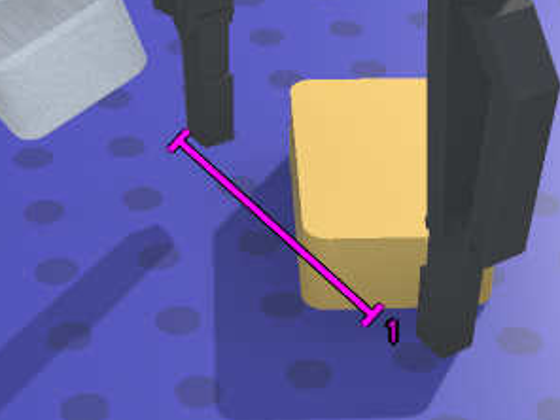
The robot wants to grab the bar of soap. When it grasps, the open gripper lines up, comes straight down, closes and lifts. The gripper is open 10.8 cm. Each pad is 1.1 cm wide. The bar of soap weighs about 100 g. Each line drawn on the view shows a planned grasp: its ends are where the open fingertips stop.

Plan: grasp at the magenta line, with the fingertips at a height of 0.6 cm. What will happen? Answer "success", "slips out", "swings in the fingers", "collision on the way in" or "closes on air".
slips out
